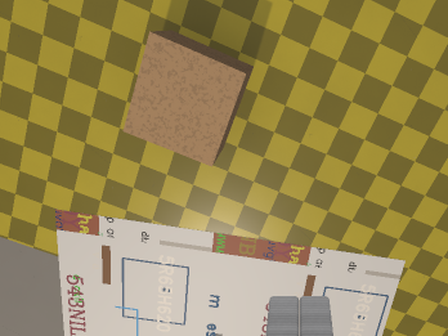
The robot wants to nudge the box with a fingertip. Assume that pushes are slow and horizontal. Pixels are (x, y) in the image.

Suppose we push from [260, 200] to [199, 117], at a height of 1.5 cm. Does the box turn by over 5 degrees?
Yes
